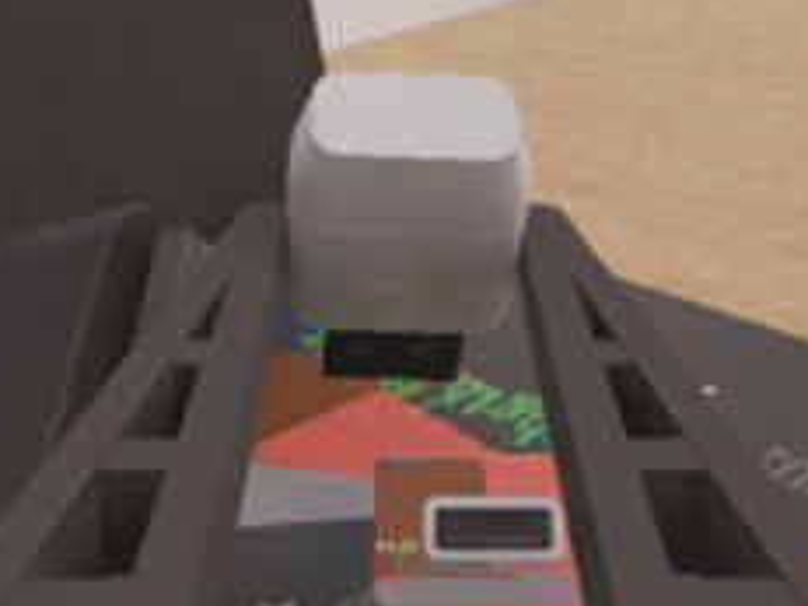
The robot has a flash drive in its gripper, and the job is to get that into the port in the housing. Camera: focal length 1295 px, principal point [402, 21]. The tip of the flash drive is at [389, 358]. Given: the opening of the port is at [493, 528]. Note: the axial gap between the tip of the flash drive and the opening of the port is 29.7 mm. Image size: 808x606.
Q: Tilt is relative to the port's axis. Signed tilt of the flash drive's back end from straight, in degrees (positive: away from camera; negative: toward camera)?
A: -6°
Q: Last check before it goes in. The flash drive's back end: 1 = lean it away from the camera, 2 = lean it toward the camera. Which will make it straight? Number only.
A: 1
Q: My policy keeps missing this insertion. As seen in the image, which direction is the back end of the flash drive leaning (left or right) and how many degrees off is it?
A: Right, 4 degrees
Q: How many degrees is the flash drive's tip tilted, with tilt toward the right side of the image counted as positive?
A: -4°
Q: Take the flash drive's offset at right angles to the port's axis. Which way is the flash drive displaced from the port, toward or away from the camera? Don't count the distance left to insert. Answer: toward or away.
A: toward
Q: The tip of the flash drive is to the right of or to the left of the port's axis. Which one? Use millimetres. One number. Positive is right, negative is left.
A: -10.6
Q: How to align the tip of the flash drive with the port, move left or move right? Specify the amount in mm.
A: right, 10.6 mm
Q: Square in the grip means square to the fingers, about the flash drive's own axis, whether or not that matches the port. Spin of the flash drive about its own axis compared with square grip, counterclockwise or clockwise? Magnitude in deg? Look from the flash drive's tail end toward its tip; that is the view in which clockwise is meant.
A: 0°
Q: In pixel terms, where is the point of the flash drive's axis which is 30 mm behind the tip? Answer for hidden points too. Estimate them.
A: [411, 148]
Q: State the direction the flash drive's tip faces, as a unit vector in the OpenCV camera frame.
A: [-0.06, 0.70, 0.72]
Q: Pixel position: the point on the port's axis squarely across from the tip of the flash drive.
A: [508, 354]
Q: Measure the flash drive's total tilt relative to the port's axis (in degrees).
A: 7°
